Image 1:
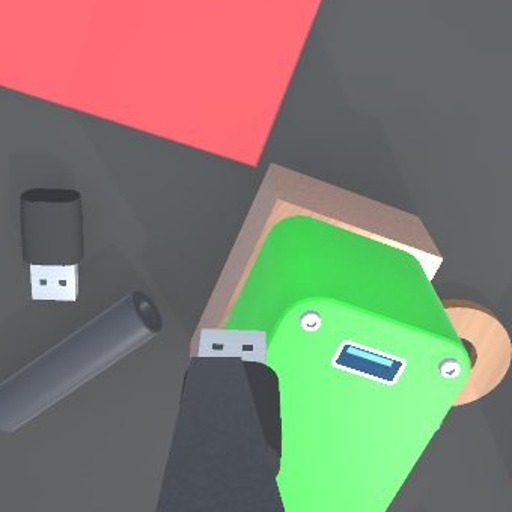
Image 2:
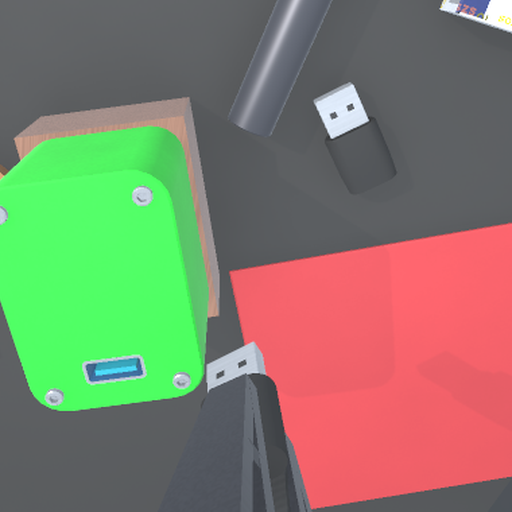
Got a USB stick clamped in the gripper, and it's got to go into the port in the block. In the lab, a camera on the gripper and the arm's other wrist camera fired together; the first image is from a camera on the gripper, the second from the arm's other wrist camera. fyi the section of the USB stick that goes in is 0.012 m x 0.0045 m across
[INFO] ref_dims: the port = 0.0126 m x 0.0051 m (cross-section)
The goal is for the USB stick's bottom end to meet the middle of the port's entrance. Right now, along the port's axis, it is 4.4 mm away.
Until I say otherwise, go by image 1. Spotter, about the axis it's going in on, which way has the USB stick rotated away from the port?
Counterclockwise

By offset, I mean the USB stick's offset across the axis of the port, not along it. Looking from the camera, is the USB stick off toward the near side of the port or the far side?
Near side

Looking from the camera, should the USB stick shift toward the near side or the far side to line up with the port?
Far side

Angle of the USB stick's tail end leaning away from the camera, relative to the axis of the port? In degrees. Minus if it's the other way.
-3

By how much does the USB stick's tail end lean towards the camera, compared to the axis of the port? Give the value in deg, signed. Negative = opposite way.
3

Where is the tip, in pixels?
[233, 339]

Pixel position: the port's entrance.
[368, 362]

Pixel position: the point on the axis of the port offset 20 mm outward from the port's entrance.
[392, 438]

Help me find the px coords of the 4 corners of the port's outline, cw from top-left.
[345, 343], [403, 362], [391, 382], [334, 363]

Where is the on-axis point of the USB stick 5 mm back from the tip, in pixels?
[232, 355]

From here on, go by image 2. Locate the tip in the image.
[234, 359]

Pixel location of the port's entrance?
[114, 369]

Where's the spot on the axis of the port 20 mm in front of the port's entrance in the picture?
[95, 434]

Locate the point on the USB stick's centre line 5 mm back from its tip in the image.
[236, 374]

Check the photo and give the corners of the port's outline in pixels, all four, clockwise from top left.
[84, 364], [139, 357], [143, 375], [89, 382]

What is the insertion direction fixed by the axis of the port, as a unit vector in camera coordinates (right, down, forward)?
[-0.05, -0.37, 0.93]

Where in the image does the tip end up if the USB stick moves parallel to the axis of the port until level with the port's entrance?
[234, 347]

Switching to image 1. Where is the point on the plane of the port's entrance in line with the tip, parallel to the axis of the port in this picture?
[232, 325]
